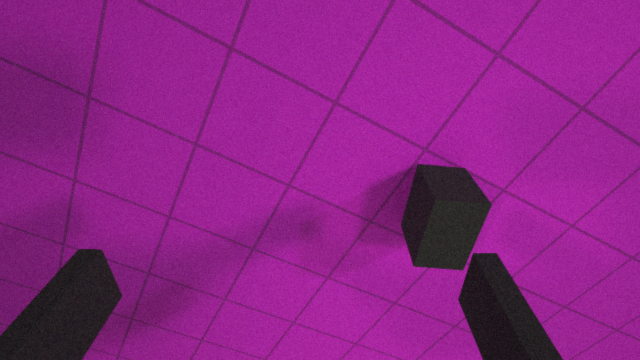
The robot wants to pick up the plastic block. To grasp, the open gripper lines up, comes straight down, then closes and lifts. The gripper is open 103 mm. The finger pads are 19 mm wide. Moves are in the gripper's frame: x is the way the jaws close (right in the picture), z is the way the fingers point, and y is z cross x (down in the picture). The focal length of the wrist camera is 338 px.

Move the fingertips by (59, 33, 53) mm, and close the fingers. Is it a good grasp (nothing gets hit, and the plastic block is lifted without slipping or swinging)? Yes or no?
Yes
